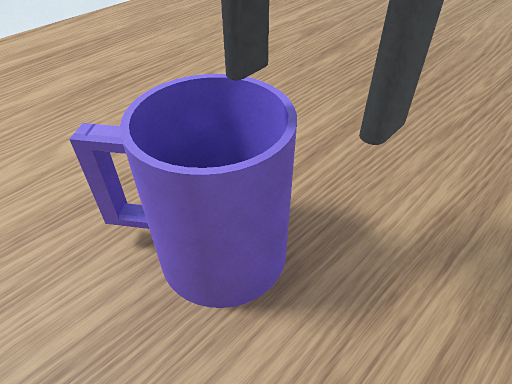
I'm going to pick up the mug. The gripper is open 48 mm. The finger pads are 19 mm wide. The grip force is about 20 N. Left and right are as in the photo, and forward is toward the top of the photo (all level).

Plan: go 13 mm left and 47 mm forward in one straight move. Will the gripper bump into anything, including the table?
No
